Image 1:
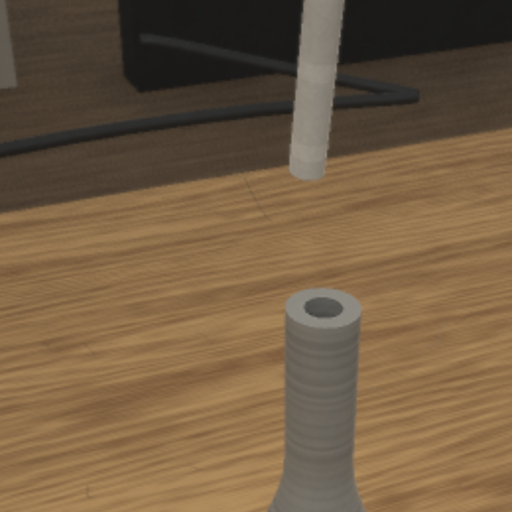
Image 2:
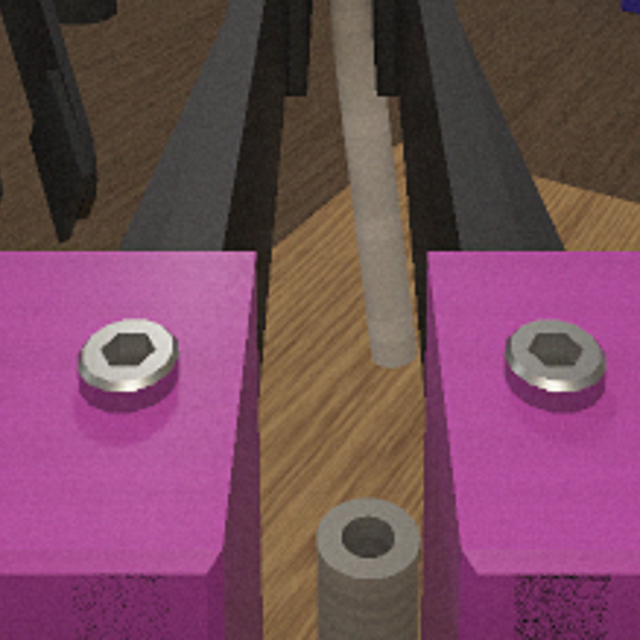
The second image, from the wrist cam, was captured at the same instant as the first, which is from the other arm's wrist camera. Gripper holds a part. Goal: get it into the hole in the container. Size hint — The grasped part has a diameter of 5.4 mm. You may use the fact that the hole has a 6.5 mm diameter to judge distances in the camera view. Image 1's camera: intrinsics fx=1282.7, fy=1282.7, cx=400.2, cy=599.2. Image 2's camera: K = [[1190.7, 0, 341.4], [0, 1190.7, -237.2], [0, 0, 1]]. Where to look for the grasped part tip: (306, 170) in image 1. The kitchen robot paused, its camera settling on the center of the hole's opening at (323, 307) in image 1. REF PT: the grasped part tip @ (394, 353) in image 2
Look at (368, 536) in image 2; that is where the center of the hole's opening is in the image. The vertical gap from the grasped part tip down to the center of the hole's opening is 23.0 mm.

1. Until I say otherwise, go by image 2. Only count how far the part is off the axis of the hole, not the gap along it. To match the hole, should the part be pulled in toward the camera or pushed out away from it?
Pulled in

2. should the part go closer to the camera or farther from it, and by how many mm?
closer to the camera, 1.3 mm

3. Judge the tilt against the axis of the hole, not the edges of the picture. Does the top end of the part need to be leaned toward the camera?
Yes

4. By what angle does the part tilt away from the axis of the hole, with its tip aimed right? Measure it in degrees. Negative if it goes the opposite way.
+7

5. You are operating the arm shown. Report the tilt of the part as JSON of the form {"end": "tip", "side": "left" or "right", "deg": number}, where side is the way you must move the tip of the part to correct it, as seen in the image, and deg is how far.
{"end": "tip", "side": "left", "deg": 7}

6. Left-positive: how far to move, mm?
2.9 mm

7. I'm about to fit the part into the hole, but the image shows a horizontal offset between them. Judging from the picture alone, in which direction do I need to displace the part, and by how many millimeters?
Left, 2.9 mm.
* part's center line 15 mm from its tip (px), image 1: (316, 76)
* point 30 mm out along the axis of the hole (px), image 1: (328, 128)
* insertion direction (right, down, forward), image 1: [-0.07, 0.72, 0.69]
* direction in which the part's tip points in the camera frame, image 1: [-0.15, 0.64, 0.75]
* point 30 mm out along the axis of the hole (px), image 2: (369, 305)
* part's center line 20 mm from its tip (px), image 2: (374, 192)
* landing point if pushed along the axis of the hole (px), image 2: (392, 529)
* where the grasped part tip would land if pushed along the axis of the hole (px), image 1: (304, 304)

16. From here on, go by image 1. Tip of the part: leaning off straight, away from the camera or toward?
Away

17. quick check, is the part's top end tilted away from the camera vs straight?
no

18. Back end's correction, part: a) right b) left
b

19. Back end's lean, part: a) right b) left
a
